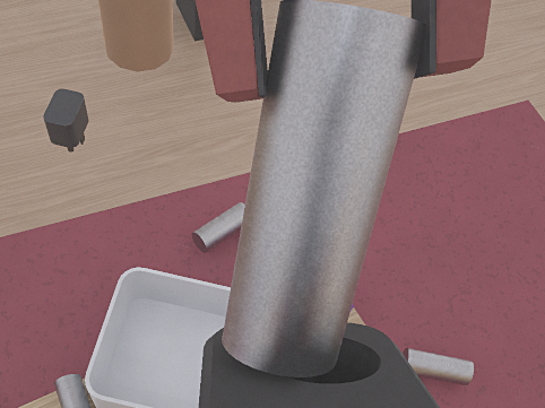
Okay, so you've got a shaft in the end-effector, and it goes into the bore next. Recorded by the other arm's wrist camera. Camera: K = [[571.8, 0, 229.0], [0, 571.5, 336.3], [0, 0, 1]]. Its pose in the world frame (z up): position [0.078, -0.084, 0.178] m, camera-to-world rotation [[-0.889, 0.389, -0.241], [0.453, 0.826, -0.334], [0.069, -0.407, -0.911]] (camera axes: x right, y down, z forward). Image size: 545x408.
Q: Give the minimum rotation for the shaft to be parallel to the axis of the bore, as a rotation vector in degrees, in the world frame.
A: [6, 4, 6]
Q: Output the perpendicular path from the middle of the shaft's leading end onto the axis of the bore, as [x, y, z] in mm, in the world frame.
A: [-5.9, 2.5, 0.0]
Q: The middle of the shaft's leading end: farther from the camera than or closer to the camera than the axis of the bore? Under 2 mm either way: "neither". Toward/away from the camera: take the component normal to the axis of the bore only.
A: neither
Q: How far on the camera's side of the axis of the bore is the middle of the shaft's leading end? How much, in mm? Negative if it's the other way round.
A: 1.5
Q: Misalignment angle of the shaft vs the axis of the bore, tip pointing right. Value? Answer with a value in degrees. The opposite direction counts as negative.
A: -9
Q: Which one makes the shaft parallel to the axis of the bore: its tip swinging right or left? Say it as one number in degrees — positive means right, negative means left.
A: 9
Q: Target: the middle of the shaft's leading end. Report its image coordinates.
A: (279, 347)
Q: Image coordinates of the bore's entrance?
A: (320, 356)
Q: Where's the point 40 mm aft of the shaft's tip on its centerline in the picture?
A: (343, 56)
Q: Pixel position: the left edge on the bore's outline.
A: (261, 353)
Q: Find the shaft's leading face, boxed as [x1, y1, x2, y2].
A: [222, 322, 336, 377]
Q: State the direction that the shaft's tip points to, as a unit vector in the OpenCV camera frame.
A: [-0.16, 0.89, 0.42]
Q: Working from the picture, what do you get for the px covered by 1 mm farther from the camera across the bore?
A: 2.7
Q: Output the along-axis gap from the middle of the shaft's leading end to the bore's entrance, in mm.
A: 1.8 mm
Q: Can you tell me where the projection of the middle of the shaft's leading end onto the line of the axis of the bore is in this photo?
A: (321, 346)
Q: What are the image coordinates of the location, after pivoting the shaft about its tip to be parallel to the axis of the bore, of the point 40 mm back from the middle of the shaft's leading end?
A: (290, 52)
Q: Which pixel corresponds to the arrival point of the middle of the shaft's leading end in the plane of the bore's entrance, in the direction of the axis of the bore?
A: (278, 358)
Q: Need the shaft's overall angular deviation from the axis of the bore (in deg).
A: 10 deg
